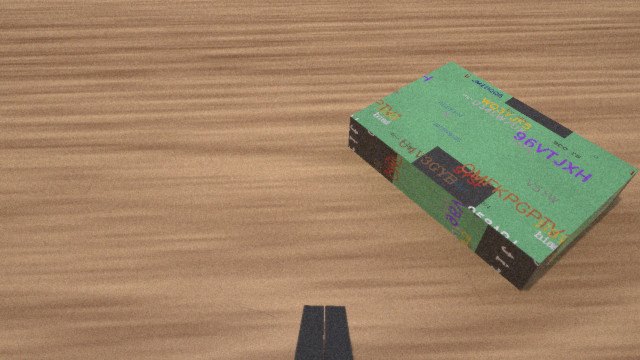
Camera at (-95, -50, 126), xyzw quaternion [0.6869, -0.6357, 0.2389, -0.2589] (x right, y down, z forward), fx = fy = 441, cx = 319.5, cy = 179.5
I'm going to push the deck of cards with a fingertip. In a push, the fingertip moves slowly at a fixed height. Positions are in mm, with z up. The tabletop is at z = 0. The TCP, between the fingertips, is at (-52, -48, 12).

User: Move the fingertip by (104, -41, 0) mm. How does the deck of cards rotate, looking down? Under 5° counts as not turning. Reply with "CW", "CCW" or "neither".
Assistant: CW
